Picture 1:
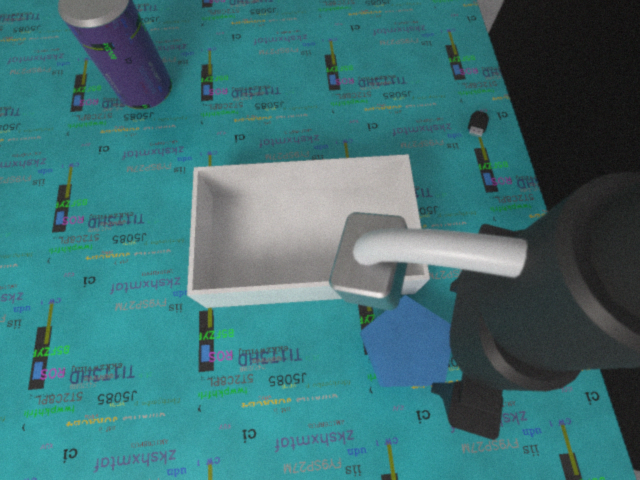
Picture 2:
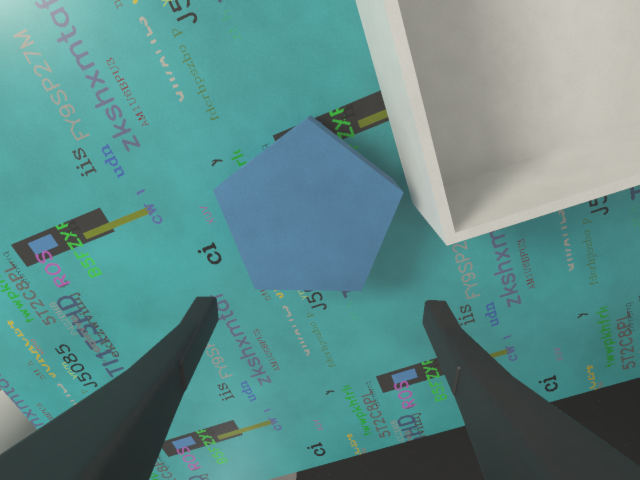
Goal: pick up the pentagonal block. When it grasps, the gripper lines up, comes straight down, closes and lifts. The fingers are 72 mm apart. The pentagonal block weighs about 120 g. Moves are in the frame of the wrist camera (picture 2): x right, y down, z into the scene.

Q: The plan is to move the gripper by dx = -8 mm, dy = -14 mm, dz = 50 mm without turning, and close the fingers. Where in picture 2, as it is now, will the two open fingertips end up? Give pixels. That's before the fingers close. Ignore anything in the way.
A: [229, 260] and [378, 262]

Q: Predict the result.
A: It's held firmly, and lifts cleanly.
